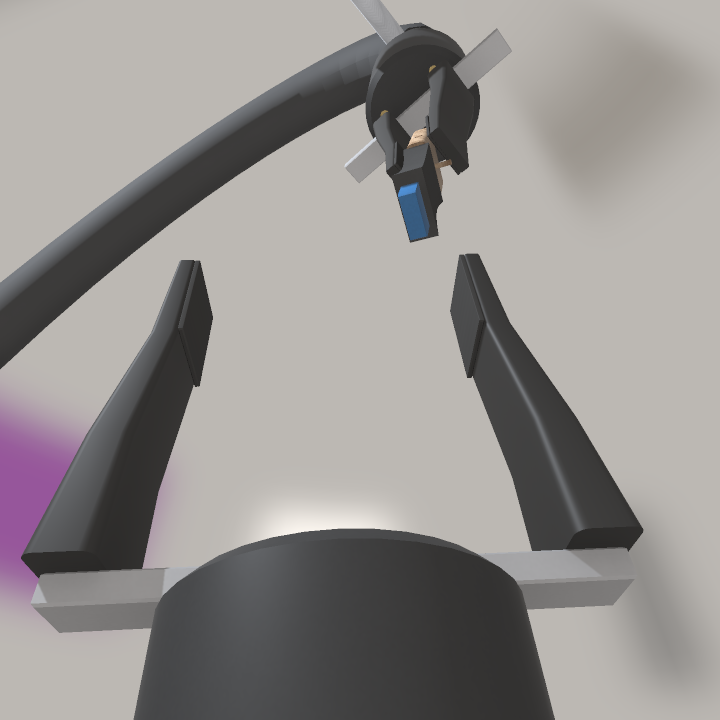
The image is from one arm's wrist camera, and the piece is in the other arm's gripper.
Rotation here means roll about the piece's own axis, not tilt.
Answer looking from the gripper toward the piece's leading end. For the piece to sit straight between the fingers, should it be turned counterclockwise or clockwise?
Clockwise
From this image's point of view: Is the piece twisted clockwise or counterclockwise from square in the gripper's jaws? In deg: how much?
Clockwise, 24°
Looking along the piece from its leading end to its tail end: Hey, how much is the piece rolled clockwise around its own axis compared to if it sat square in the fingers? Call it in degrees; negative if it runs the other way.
24
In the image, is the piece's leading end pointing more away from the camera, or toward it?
Toward
